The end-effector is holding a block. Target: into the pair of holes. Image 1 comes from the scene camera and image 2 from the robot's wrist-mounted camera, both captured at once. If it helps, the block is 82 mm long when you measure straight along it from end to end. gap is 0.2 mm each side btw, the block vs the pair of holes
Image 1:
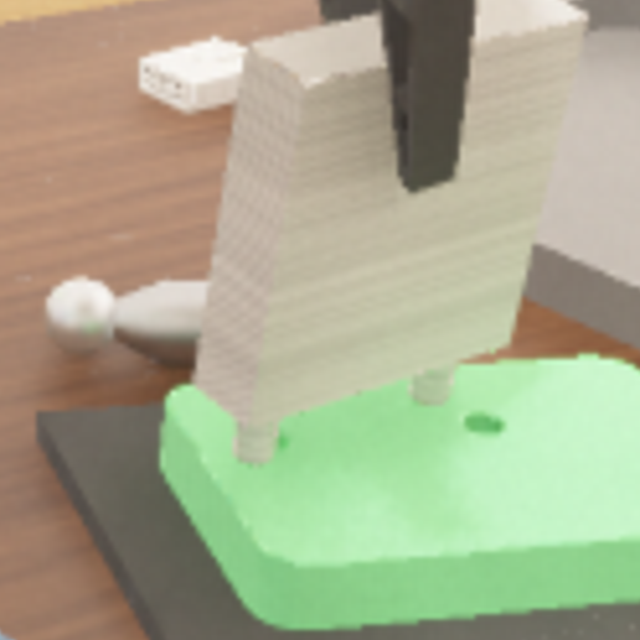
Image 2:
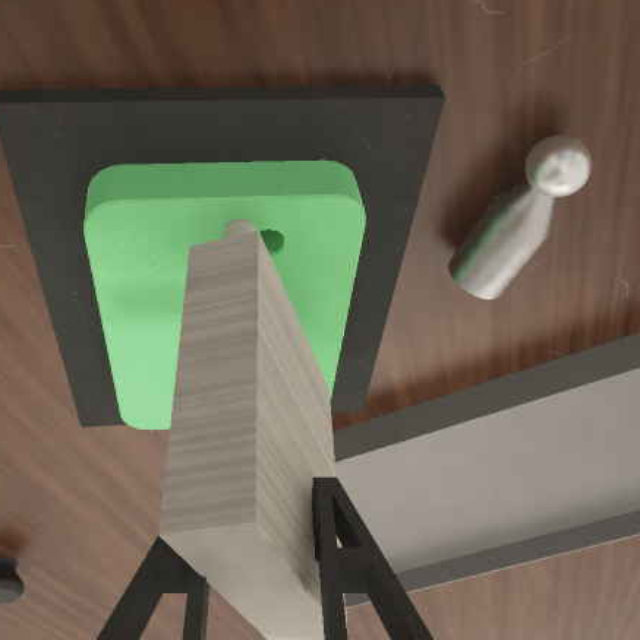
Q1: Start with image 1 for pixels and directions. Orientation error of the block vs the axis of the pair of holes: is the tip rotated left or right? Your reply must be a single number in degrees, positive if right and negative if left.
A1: -2

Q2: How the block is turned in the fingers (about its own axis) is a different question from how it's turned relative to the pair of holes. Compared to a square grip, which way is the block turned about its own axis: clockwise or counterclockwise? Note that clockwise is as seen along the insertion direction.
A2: counterclockwise

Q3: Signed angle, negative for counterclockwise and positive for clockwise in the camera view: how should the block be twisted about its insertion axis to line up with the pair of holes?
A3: 20°

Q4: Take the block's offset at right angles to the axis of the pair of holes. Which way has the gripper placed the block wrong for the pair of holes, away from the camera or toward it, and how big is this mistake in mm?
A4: Toward the camera, 3 mm.

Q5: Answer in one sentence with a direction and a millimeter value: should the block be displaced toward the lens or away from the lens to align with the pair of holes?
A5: It should be displaced 3 mm away from the lens.

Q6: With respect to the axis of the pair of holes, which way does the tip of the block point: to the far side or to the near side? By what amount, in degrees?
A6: 5° to the far side

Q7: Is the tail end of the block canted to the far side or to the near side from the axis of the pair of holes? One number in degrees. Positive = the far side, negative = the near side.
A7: -5
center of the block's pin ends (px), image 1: [342, 425]
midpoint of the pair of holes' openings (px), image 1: [377, 430]
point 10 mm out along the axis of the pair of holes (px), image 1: [384, 385]
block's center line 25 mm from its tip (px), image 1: [364, 313]
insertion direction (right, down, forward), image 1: [-0.07, 0.80, 0.60]
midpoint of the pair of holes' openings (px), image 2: [264, 301]
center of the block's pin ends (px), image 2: [267, 287]
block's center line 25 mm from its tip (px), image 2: [267, 360]
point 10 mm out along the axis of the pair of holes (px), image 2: [267, 328]
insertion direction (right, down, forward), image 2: [-0.09, -0.72, 0.69]
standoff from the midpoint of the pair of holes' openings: 2 mm
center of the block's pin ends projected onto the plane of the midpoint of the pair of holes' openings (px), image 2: [266, 283]
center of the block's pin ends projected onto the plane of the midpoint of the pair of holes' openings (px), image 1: [341, 432]

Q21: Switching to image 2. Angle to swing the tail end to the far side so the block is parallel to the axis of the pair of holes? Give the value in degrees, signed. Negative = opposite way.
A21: 0
